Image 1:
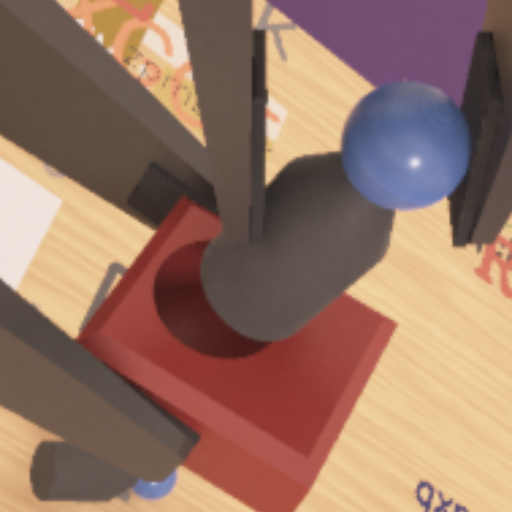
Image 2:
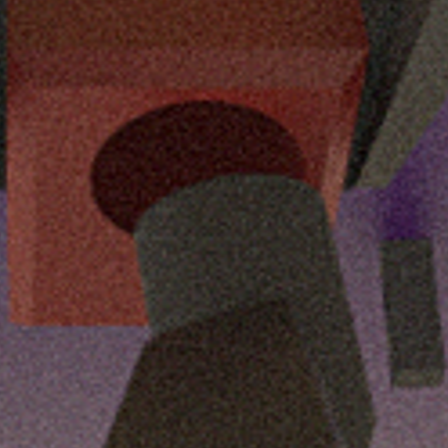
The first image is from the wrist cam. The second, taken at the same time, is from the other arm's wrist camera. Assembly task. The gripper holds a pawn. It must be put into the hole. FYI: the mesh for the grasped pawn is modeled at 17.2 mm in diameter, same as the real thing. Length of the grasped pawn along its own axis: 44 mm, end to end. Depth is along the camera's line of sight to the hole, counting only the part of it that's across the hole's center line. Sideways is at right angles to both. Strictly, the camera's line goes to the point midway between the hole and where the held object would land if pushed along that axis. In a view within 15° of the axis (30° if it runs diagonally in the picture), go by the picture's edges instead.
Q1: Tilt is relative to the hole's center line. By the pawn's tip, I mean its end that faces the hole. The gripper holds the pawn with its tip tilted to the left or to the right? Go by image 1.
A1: The tip is tilted to the left.
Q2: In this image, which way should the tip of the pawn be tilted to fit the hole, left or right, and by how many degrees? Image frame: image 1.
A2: Right, 14 degrees
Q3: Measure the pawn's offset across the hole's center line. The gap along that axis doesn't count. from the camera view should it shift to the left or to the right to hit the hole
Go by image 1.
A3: to the left
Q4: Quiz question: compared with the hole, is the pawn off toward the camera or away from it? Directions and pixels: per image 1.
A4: Away from it
